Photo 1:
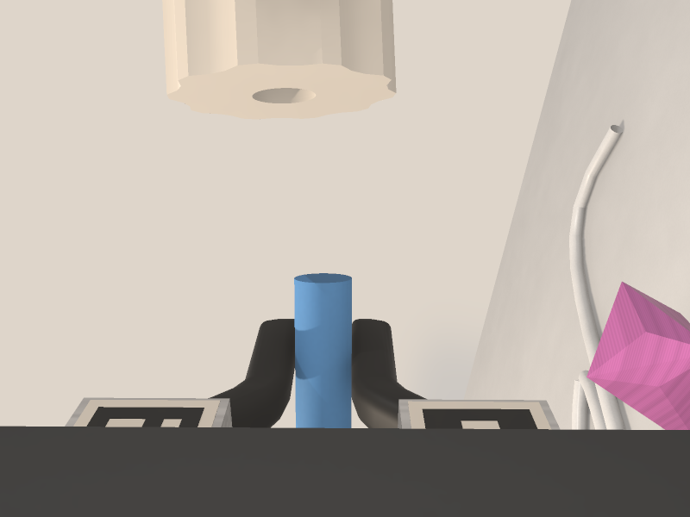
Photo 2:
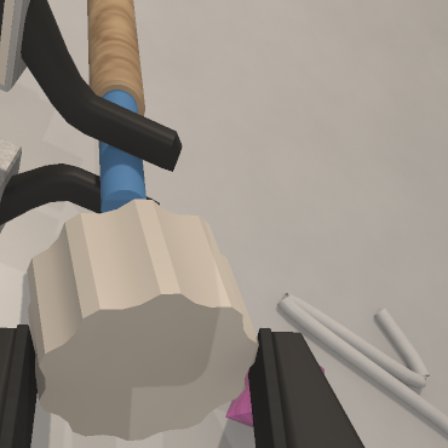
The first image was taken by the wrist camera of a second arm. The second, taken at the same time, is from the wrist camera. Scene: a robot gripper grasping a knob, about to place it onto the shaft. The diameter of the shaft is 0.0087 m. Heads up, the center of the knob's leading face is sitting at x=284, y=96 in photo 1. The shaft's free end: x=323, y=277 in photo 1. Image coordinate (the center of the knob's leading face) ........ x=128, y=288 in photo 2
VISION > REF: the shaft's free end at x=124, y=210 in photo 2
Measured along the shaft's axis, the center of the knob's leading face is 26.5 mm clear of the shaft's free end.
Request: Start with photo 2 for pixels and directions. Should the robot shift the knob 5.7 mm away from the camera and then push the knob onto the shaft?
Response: No. Swing the knob's tail end 7° left, pivoting on its leading end. Then make that move, and push it straight on.
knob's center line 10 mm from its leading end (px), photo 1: x=281, y=25
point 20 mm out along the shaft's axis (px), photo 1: x=322, y=143
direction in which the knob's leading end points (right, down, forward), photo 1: [0.04, 1.00, 0.02]
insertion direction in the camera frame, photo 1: [0.00, 0.99, 0.14]
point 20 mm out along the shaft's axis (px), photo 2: x=129, y=286
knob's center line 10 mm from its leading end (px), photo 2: x=140, y=336
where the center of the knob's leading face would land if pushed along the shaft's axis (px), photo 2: x=121, y=183
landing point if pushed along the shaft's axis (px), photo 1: x=286, y=280
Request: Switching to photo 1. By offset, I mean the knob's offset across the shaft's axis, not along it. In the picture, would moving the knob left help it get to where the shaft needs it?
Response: No
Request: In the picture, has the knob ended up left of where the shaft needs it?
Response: Yes
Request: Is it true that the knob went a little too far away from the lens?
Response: No
